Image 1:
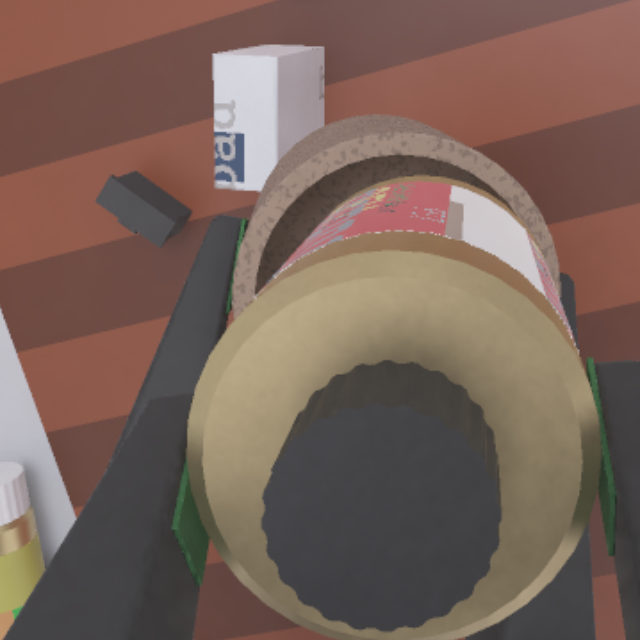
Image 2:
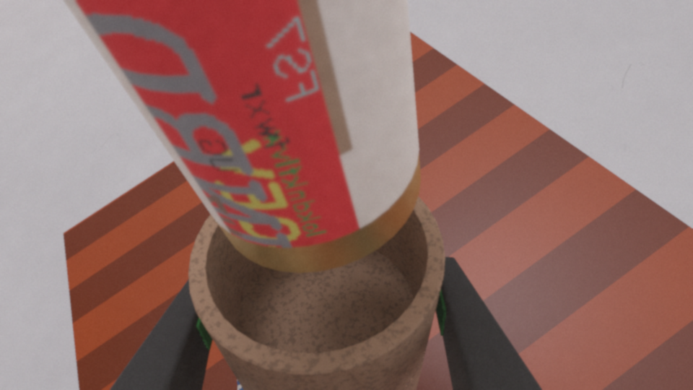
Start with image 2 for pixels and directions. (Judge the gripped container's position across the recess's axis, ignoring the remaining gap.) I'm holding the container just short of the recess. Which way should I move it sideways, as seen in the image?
Left.
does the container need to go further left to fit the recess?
yes
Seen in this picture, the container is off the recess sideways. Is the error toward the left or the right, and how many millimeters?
Toward the right, 2.2 mm
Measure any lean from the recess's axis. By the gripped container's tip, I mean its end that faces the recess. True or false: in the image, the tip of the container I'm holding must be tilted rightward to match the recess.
False
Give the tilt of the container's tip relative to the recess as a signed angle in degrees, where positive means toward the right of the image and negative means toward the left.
+9°
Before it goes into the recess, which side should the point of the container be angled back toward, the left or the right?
It should be angled back toward the left.
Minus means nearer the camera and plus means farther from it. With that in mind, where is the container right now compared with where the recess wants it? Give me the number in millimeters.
+2.6 mm
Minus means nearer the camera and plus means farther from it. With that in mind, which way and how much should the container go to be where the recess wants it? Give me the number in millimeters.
-2.6 mm
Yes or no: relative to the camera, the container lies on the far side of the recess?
Yes
